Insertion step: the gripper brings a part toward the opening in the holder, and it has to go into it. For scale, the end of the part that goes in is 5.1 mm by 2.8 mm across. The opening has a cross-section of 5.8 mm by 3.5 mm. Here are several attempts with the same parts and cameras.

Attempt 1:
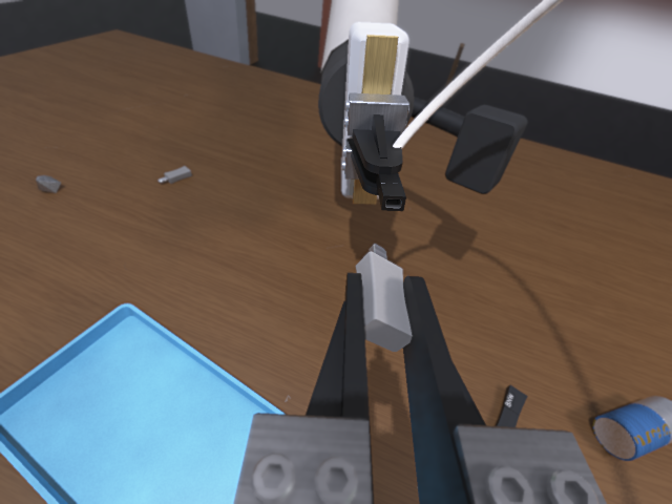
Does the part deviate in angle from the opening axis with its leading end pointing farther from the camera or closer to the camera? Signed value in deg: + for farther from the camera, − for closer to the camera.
-1
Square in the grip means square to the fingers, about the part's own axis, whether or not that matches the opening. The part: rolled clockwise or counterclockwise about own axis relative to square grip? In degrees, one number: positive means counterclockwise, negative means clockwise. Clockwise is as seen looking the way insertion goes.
-31
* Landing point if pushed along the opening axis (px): (370, 201)
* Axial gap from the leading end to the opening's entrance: 29 mm

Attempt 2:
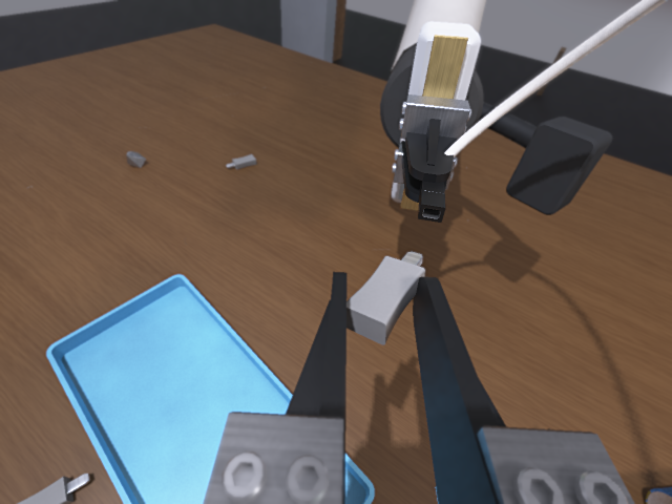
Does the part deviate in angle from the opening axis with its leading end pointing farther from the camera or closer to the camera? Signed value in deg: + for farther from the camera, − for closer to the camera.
5
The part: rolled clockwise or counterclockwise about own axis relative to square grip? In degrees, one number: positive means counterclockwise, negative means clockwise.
7
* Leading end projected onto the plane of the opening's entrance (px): (419, 212)
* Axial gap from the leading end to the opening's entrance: 25 mm

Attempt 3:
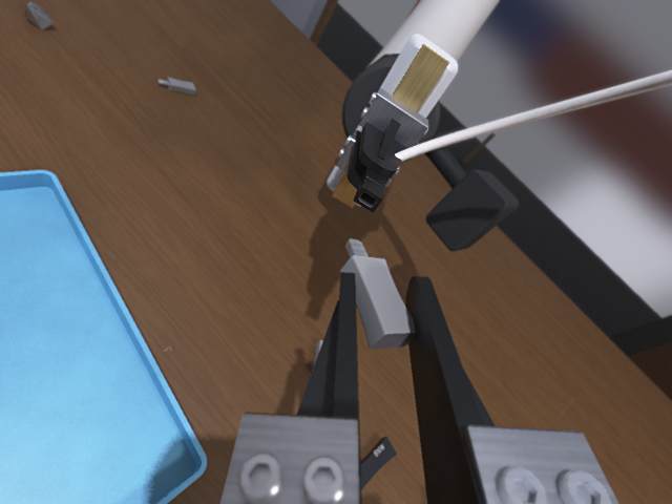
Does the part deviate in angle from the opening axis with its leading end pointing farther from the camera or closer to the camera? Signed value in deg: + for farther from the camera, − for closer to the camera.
-13
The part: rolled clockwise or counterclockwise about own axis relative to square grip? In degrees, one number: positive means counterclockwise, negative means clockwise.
-28
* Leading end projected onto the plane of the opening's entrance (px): (363, 206)
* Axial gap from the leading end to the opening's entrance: 24 mm

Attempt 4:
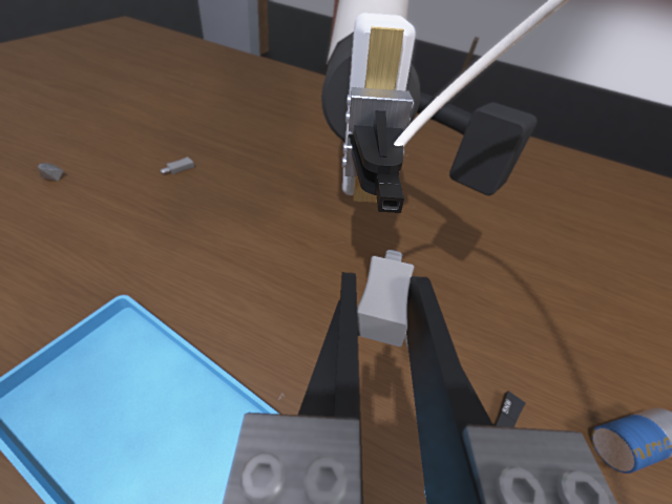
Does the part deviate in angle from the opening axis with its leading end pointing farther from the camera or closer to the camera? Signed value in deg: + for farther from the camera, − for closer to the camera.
9
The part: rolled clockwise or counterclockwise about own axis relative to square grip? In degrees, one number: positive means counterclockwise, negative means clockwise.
-3
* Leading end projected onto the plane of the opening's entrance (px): (387, 210)
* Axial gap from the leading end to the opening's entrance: 25 mm
